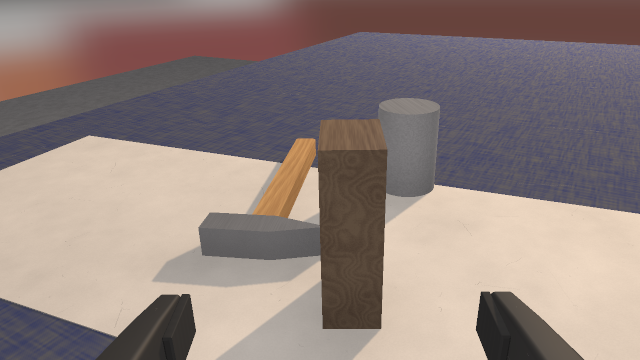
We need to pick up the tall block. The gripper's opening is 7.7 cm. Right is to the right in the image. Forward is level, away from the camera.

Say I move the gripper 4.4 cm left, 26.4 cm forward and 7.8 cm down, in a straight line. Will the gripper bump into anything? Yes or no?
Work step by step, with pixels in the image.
Path of the gripper's tip: (334, 311) to (274, 179)
Height above the table: 8.5 cm to 0.7 cm
After 9.6 cm, a finger hits the tall block at (384, 240).
Answer: Yes

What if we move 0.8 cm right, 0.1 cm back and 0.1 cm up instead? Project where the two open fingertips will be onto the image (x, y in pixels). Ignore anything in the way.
(222, 311) and (510, 309)

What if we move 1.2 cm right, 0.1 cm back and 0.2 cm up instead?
(236, 308) and (526, 306)

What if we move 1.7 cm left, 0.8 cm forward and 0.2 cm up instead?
(139, 290) and (409, 287)

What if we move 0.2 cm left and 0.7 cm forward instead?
(191, 297) and (462, 294)

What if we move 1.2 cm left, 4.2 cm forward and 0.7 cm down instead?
(189, 250) and (405, 248)

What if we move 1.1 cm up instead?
(188, 278) and (482, 275)
